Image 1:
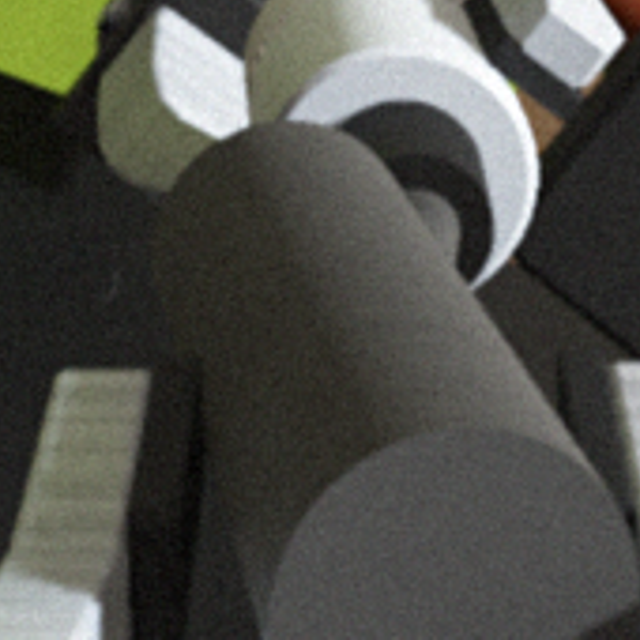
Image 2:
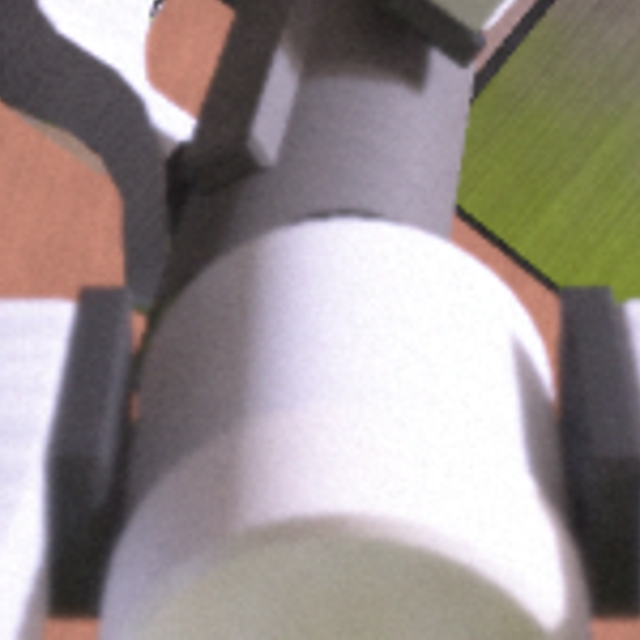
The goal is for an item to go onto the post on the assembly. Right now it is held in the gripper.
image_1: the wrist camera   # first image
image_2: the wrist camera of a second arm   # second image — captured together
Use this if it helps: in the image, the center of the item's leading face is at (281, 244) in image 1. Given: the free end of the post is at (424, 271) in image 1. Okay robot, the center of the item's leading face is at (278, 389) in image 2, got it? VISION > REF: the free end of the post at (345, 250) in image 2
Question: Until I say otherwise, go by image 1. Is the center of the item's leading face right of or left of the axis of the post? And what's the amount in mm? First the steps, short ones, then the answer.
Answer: Leading end at (281, 244), post at (424, 271)
Gap along the axis ≈ 1.0 mm
Pushed straight on, it lands at (280, 238)
Its miss has a component of 134.3 px left
Scale that way ≈ 16.28 px/mm
Offset = 134.3 / 16.28 = 8.2 mm
=> Left, 8.2 mm
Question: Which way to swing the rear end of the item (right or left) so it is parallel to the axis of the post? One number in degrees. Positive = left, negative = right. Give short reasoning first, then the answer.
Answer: Leading end at (281, 244)
30 mm back along its center line: (371, 433)
If it were straight, that would be at (311, 471)
The difference has a component of 67.1 px right
At about 20.56 px/mm, that's 67.1 / 20.56 = 3.3 mm
Its rear end leans asin(3.3 / 30) = 6° that way, so its leading end points left
=> 6
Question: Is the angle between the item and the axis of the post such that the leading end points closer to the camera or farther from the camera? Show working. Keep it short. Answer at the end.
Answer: If it were straight, the item would be seen about 21° from end-on
It's seen about 20° from end-on
Its rear end leans 21 - 20 = 1° closer to the camera, so its leading end points farther from the camera
=> Farther
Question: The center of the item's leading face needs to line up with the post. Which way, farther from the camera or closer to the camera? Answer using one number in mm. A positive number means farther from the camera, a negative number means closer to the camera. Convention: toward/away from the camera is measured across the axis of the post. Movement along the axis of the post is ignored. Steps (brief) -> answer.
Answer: Image 1: leading end at (281, 244), post at (424, 271)
Image 2: leading end at (278, 389), post at (345, 250)
Let g be the gap along the axis, d the offset away from image 1's camera, and s the offset to the right in image 1
s ≈ -8.2 mm
In image 1 it looks -3.9 mm out along the axis: 0.39 g + 0.92 d + 0.06 s = -3.9
In image 2 it looks -3.6 mm across the axis (right is positive): -0.65 d + 0.76 s = -3.6
Solving: g = 0.8 mm, d = -4.0 mm
=> 4.0
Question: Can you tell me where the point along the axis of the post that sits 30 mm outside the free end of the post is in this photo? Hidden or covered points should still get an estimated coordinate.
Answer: (488, 500)
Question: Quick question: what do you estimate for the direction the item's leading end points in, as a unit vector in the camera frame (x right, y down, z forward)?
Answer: [-0.20, -0.10, 0.97]
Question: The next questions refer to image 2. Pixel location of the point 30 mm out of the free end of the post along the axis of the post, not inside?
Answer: (345, 38)
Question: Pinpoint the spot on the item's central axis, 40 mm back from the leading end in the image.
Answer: (355, 74)
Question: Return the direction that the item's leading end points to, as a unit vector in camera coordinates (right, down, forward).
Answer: [-0.11, 0.26, -0.96]
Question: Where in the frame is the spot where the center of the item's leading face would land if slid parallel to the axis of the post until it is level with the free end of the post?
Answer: (277, 398)
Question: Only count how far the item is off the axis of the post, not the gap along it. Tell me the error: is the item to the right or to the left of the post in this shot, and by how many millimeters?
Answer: To the left, 3.4 millimeters
